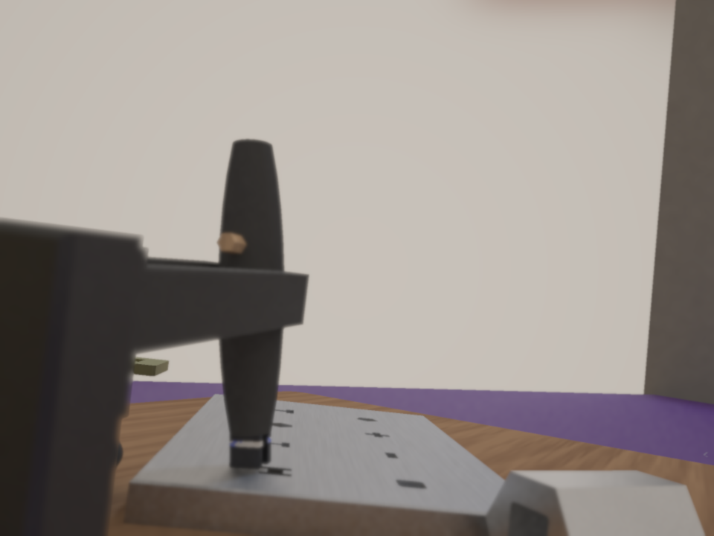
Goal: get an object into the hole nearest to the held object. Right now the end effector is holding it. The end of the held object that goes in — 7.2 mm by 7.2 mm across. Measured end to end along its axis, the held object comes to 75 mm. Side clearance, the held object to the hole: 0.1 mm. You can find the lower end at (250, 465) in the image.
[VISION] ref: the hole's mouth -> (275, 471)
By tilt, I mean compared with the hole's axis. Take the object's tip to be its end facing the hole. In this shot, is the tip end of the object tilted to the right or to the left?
It's tilted to the right.

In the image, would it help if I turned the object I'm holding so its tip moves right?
No

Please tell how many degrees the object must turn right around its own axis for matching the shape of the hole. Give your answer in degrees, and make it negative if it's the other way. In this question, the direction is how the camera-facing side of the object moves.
20

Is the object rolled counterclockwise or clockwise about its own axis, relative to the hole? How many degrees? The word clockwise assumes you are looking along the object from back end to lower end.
Clockwise, 20°

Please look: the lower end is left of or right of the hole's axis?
Left

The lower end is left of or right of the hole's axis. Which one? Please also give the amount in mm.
Left, 5.8 mm

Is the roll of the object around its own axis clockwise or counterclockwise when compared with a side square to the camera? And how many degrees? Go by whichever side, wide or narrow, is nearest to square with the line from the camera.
Clockwise, 23°

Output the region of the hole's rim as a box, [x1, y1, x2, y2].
[258, 466, 291, 476]

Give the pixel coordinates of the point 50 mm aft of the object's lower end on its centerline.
(251, 248)

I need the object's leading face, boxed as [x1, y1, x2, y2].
[230, 461, 269, 469]

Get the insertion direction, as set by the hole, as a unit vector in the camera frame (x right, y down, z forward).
[-0.12, 0.99, -0.08]

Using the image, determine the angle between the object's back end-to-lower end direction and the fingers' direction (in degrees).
93°

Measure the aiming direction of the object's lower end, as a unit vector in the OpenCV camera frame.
[0.00, 1.00, -0.07]

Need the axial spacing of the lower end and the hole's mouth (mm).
0.7 mm

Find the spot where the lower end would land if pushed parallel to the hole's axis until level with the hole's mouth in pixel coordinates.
(250, 468)
